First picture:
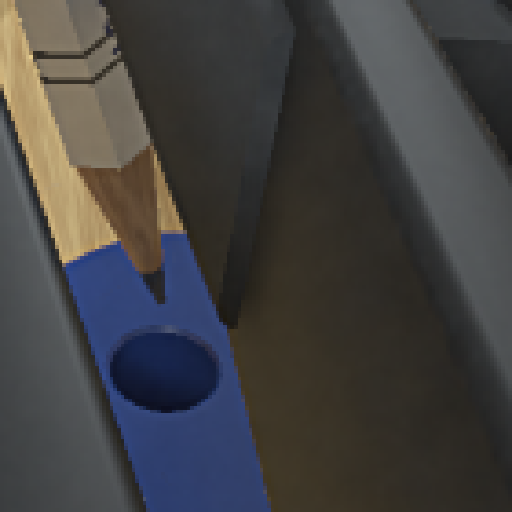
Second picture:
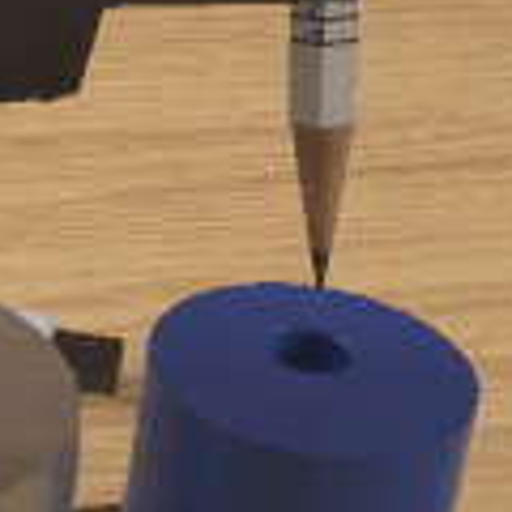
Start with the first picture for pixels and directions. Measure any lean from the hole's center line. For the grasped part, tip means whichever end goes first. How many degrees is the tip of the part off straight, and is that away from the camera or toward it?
6°, away from the camera
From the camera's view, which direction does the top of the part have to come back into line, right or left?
Right
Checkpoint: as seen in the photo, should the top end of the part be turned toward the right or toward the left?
right
